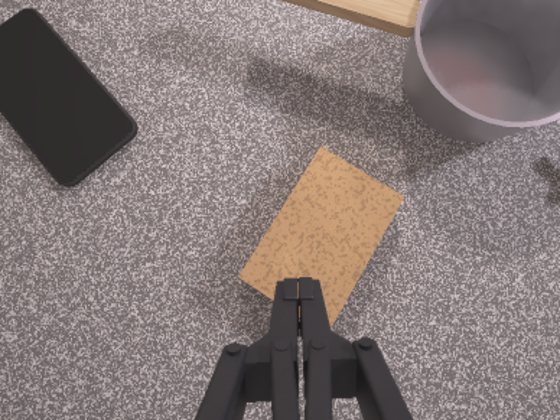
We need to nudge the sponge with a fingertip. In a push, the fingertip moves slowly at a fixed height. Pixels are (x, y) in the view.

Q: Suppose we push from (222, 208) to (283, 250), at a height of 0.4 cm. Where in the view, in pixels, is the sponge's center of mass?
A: (322, 236)

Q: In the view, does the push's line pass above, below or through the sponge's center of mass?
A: Below it

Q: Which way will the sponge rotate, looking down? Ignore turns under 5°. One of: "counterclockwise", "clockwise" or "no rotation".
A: counterclockwise
